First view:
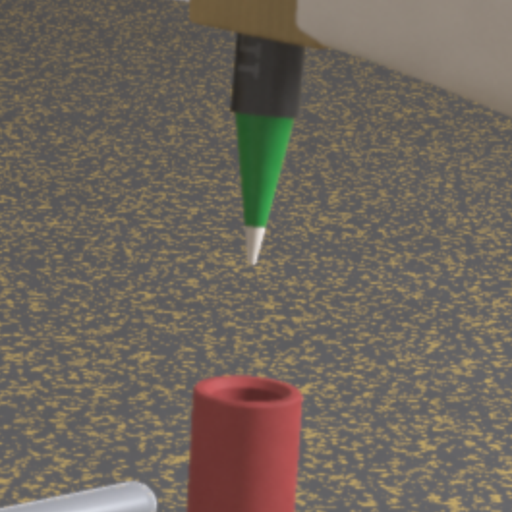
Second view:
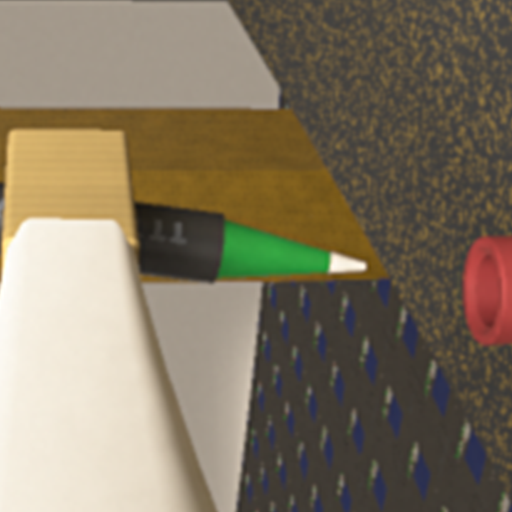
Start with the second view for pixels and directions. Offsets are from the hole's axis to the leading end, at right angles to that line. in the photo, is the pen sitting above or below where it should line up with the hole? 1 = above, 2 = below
1

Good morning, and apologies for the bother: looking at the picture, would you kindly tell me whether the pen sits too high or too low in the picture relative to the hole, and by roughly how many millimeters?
Too high, by 4 mm

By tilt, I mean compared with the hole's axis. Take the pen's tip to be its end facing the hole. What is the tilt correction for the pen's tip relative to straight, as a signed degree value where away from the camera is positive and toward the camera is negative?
-2°

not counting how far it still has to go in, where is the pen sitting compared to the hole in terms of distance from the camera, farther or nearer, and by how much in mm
farther, 1 mm

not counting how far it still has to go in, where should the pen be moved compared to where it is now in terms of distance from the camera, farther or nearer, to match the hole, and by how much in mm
nearer, 1 mm

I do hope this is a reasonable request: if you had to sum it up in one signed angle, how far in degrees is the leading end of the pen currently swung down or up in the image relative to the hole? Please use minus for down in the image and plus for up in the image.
-8°

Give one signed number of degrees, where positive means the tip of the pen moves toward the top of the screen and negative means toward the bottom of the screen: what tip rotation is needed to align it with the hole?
8
